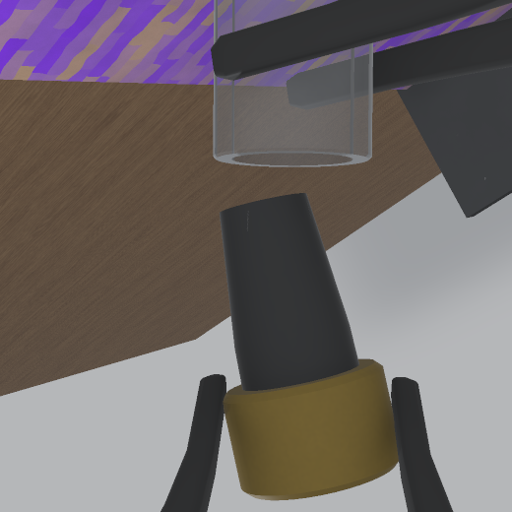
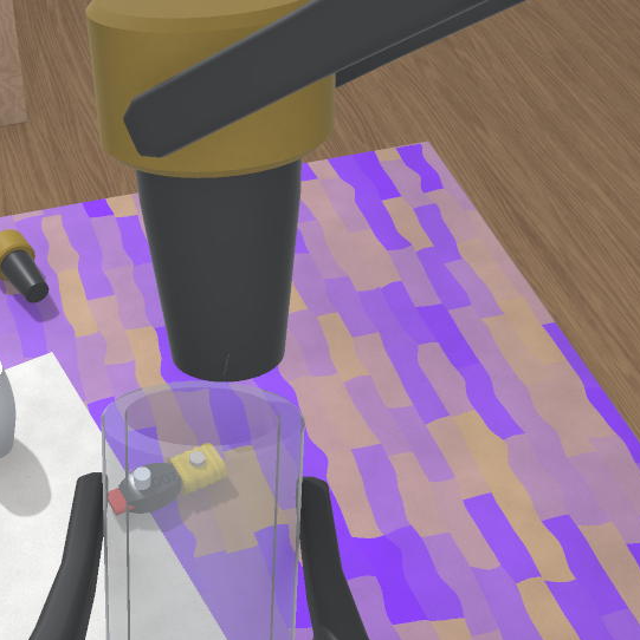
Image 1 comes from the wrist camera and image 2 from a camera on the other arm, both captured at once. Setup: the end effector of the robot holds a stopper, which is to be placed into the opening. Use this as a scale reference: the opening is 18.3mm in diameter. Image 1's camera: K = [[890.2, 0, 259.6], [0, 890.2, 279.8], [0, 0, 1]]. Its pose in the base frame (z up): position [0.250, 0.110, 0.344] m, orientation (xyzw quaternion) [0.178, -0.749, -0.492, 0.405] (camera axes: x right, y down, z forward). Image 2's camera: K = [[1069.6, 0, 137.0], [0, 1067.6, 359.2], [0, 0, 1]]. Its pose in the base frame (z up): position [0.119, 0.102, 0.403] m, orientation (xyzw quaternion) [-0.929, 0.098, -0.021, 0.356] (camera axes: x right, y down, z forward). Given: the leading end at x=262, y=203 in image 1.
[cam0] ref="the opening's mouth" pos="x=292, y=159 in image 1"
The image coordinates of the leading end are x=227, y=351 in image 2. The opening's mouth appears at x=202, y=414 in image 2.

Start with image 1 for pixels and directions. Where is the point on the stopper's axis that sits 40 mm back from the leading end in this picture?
x=320, y=464
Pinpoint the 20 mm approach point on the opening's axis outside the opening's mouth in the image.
x=291, y=292
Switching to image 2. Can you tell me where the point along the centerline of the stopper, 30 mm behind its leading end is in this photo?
x=214, y=104
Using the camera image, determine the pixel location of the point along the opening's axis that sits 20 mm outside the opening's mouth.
x=204, y=248
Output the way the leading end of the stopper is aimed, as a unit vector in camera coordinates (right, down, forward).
[0.09, 0.85, 0.52]
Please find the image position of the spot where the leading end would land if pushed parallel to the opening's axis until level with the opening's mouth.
x=226, y=404
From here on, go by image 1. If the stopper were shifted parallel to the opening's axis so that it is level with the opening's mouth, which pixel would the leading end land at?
x=263, y=158
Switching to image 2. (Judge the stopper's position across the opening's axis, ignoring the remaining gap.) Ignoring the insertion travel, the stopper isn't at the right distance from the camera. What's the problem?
It's too far from the camera.
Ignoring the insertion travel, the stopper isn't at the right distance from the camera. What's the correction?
Bring it closer to the camera.
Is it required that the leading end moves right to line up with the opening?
no
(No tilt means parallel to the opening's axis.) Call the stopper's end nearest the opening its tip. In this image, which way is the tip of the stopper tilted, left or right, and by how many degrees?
Right, 4 degrees
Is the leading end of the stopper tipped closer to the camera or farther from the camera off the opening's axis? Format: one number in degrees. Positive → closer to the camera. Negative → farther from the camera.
-12
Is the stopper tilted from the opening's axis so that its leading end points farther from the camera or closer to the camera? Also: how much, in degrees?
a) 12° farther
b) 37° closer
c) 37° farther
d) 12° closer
a
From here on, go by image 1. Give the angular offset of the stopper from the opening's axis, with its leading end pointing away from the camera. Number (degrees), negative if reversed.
+1
